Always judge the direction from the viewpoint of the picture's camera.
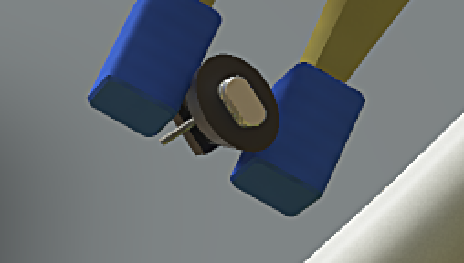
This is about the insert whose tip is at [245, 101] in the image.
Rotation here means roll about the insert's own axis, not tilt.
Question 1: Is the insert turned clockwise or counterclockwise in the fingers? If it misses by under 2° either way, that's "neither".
clockwise
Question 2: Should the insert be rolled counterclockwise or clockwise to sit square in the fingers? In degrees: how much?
counterclockwise, 28°
